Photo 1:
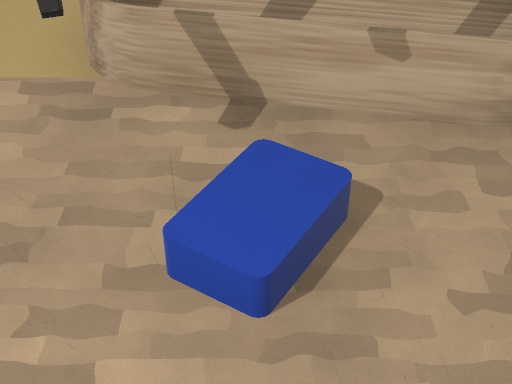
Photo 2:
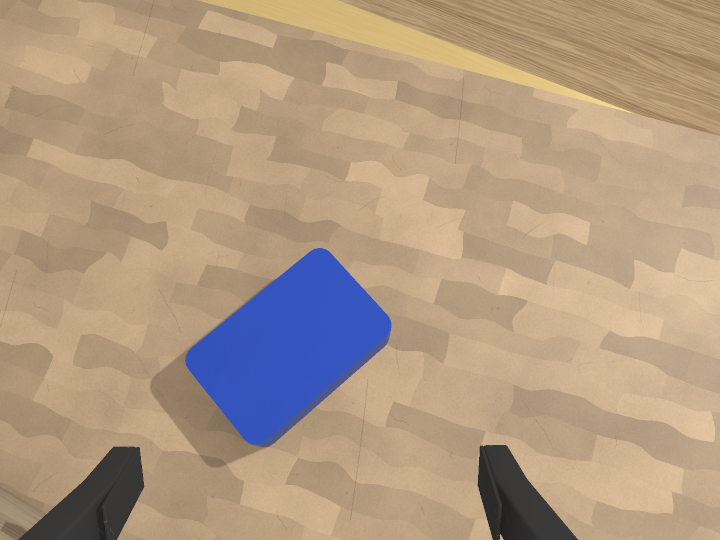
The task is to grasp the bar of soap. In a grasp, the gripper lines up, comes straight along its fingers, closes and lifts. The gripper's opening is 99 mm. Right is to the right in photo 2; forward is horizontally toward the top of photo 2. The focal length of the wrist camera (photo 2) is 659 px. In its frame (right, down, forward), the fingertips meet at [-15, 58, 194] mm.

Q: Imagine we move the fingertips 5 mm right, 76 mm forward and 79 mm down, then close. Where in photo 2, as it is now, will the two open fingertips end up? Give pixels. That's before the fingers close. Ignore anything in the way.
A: [227, 291] and [450, 290]

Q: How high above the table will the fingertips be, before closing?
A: 13 mm

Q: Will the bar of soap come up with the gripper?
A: No.

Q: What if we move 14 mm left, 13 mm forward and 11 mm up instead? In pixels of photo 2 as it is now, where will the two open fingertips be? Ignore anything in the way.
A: [86, 418] and [434, 416]

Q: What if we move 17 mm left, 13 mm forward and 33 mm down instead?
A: [127, 428] and [412, 427]

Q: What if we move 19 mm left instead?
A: [78, 466] and [415, 465]

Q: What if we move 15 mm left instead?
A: [91, 466] and [427, 465]

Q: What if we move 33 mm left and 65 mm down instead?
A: [109, 470] and [364, 469]

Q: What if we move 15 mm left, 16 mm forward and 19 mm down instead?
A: [119, 418] and [420, 417]

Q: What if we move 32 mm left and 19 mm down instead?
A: [60, 468] and [368, 466]
